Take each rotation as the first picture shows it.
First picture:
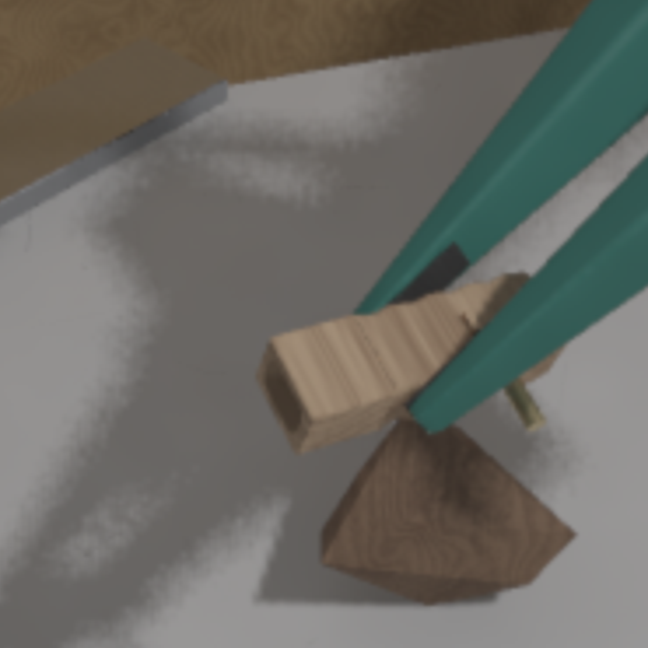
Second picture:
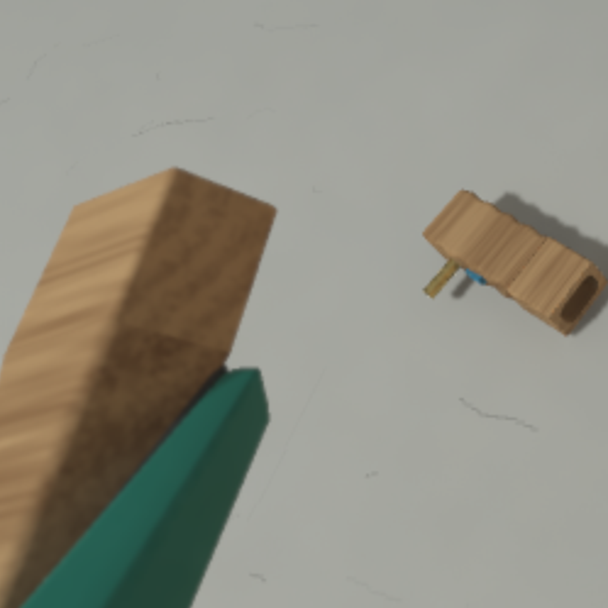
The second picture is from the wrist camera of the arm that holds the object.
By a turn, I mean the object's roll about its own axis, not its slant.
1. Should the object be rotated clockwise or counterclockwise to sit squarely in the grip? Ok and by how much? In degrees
counterclockwise, 28°
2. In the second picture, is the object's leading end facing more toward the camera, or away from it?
away
